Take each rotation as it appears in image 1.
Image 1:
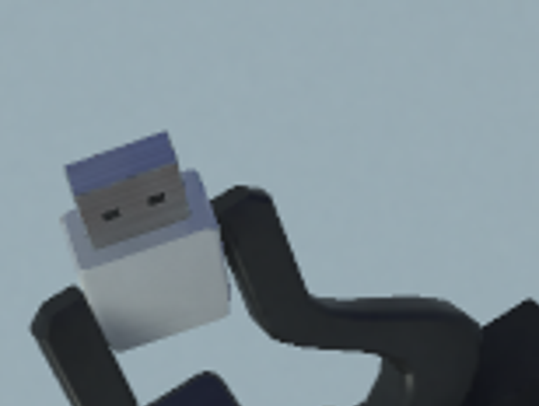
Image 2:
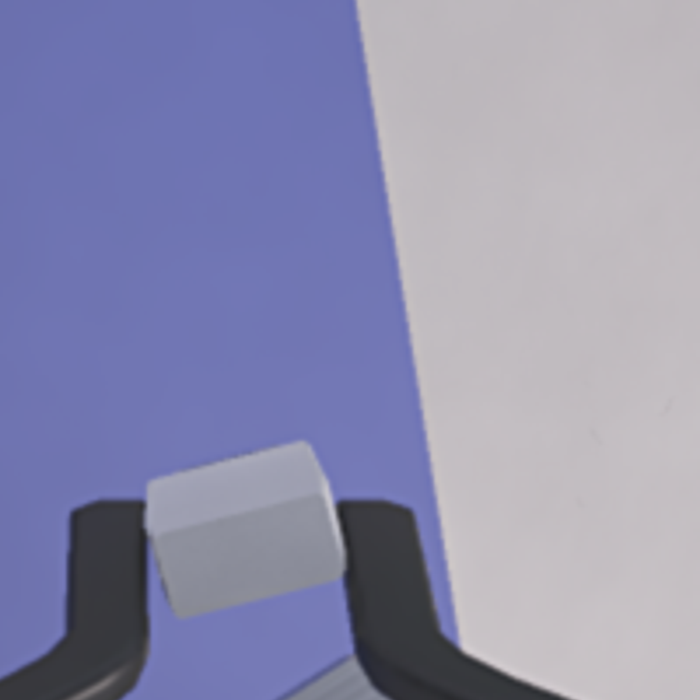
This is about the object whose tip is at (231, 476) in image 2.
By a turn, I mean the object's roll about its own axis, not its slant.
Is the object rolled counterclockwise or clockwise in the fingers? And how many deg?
15° clockwise
